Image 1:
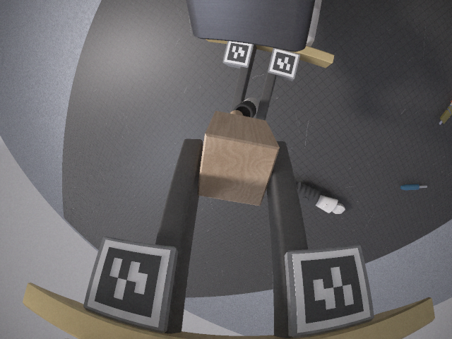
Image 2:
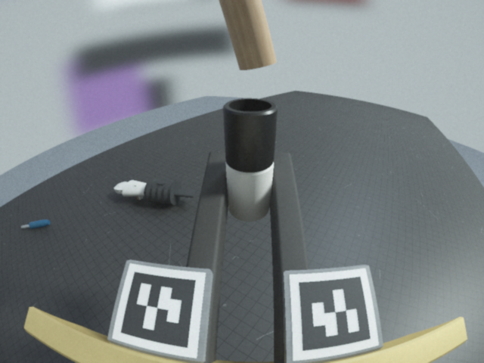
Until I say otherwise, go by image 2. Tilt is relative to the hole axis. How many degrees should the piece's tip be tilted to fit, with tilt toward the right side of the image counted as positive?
-14°
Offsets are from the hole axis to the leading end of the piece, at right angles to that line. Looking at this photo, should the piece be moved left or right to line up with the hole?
It should be moved left.
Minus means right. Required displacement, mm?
1 mm
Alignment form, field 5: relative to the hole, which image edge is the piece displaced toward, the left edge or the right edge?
Right edge
